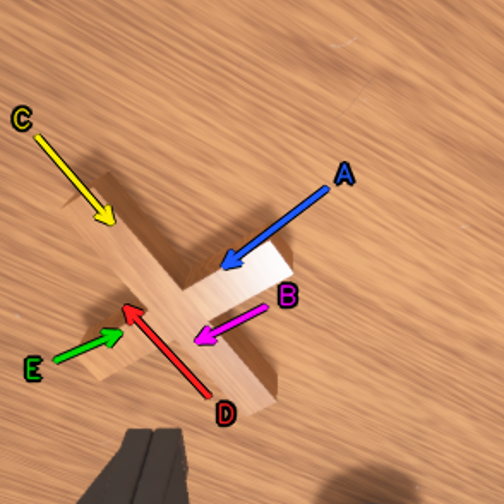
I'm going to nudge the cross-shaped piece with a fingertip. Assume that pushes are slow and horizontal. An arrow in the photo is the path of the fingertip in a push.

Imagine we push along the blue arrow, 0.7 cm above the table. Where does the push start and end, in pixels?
From (326, 188) to (224, 265)

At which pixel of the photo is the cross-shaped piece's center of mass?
(182, 303)

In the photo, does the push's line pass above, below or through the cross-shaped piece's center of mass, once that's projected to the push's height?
Through it

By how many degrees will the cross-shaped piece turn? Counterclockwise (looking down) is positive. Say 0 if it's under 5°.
0
